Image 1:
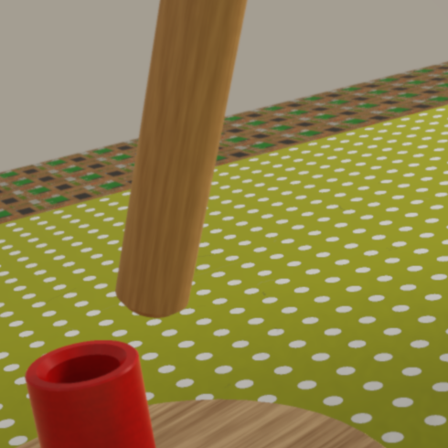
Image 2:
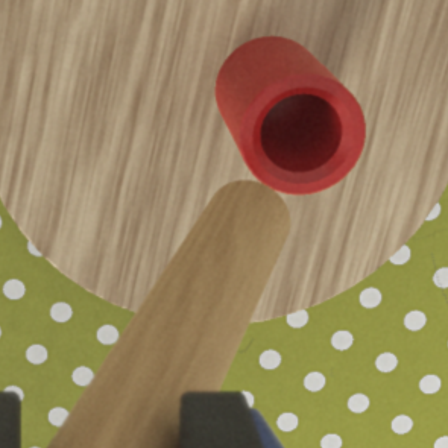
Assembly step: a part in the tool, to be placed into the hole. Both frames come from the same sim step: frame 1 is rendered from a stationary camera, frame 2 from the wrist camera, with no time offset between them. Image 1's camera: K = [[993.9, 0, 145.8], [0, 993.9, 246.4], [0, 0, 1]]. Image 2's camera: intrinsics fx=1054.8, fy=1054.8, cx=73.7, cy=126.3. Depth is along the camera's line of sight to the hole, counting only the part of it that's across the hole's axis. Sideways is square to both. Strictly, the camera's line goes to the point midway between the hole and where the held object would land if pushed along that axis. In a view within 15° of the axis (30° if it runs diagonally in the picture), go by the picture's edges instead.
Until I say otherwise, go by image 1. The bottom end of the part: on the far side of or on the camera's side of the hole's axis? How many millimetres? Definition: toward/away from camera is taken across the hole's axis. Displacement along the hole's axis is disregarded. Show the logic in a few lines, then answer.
Image 1: tip at (150, 303), hole at (81, 362)
Image 2: tip at (250, 215), hole at (303, 136)
Let g be the gap along the axis, d the offset away from image 1's camera, and s the offset to the right in image 1
s ≈ 16.1 mm
In image 1 it looks 8.9 mm out along the axis: 0.92 g + 0.38 d - 0.02 s = 8.9
In image 2 it looks 6.3 mm out along the axis: 0.35 g + 0.93 d + 0.11 s = 6.3
Solving: g = 9.5 mm, d = 1.3 mm
So: far side, 1.3 mm

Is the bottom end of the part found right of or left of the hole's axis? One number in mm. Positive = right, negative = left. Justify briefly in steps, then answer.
Tip at (150, 303), hole at (81, 362)
Gap along the axis ≈ 9.5 mm
Pushed straight in, it lands at (158, 345)
Its miss has a component of 78.4 px right
Scale that way ≈ 4.87 px/mm
Offset = 78.4 / 4.87 = 16.1 mm
So: 16.1

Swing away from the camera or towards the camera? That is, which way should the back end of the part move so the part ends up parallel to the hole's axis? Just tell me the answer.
away

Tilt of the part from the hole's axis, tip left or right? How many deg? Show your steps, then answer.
Tip at (150, 303)
50 mm back along its center line: (191, 68)
If it were straight, that would be at (107, 58)
The difference has a component of 76.7 px right
At about 5.39 px/mm, that's 76.7 / 5.39 = 14.2 mm
Its back end leans asin(14.2 / 50) = 16° that way, so its tip points left
So: left, 16 deg
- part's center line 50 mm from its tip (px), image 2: (176, 349)
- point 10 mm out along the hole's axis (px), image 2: (314, 152)
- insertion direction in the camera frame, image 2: [0.00, -0.28, 0.96]
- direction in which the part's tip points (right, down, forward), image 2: [0.35, -0.30, 0.89]
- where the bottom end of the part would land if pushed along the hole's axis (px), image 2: (242, 197)
